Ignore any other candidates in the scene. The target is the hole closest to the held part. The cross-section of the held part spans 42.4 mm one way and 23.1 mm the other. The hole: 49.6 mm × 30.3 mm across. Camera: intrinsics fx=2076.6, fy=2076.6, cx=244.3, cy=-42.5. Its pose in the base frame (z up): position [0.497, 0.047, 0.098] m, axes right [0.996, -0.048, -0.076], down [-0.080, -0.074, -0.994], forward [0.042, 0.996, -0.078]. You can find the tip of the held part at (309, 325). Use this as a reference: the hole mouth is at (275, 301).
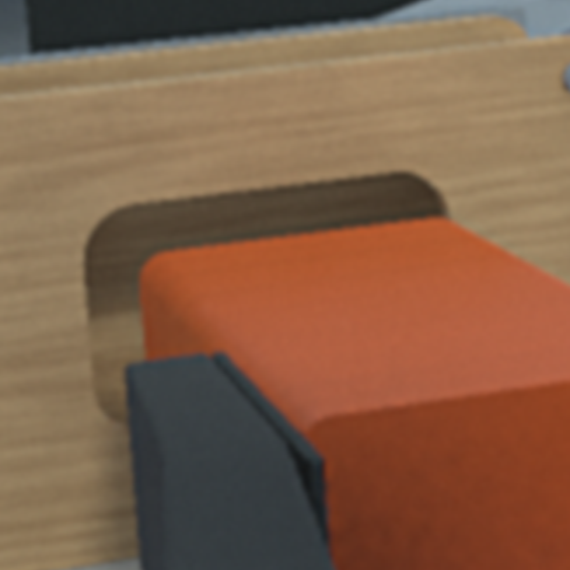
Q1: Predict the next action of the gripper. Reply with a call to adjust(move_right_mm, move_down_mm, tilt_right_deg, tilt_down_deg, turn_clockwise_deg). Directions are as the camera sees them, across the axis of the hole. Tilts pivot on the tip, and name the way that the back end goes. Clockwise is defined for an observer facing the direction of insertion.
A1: adjust(-1.4, -0.4, 0, 0, 0)
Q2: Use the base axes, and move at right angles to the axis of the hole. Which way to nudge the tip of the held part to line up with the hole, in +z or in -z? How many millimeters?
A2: +z, 1 mm
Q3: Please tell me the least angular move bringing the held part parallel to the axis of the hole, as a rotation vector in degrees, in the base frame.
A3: [0, 0, 0]
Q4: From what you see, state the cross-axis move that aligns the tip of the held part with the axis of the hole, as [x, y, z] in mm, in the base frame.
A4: [-1.3, -0.3, 0.6]
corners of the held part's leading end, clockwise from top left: (136, 255), (463, 214), (475, 392), (151, 439)
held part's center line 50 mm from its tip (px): (440, 437)
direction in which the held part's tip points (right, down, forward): [-0.24, -0.06, 0.97]
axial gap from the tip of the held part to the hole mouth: 12 mm
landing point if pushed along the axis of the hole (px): (285, 304)
